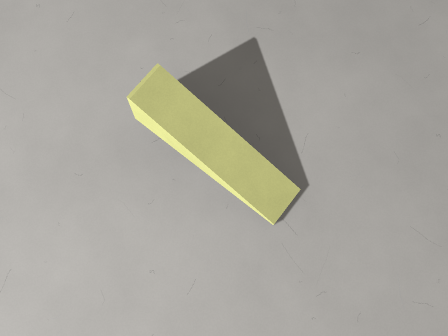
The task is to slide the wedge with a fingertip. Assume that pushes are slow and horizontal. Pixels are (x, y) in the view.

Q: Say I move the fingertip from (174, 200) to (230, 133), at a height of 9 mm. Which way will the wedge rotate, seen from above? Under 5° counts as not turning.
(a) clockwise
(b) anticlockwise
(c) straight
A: b
